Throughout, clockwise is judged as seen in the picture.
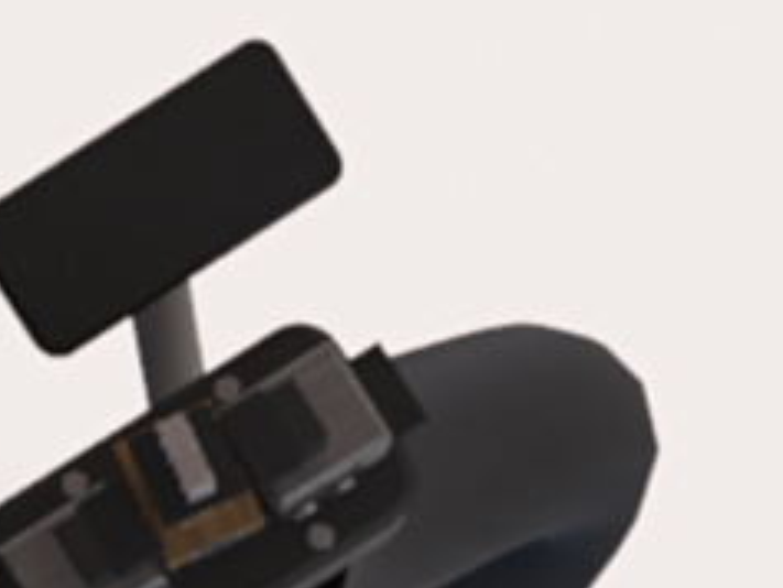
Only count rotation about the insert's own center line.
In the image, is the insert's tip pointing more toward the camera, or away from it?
Toward
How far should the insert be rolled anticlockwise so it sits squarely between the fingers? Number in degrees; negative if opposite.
7
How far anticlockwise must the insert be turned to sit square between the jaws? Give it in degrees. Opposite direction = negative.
7
